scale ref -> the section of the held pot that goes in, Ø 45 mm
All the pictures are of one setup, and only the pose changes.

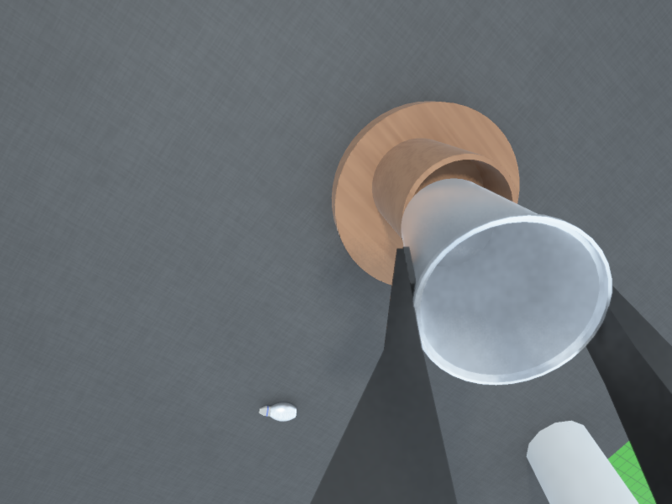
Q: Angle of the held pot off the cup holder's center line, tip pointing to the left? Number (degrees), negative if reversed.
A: -8

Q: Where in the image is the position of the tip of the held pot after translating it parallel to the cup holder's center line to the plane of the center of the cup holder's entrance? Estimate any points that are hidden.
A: (445, 223)

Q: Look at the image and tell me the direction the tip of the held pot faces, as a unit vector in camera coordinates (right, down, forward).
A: [0.00, -0.40, 0.92]

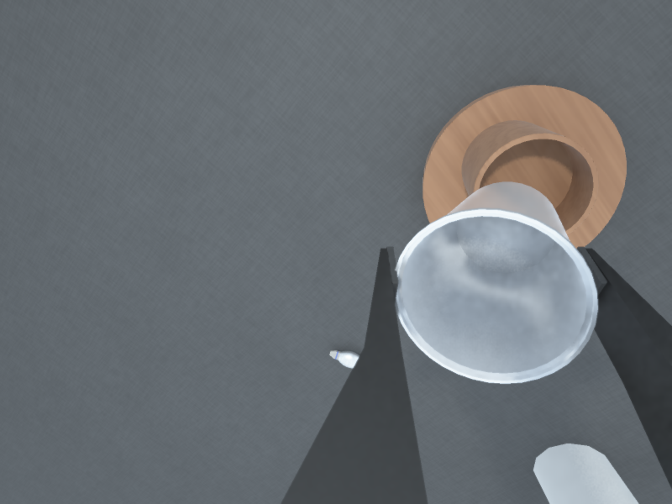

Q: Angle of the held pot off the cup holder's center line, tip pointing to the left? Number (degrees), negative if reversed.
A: -14

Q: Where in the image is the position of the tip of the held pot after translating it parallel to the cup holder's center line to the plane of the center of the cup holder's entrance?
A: (496, 214)

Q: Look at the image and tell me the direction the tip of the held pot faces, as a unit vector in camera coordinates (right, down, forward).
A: [0.43, -0.35, 0.83]
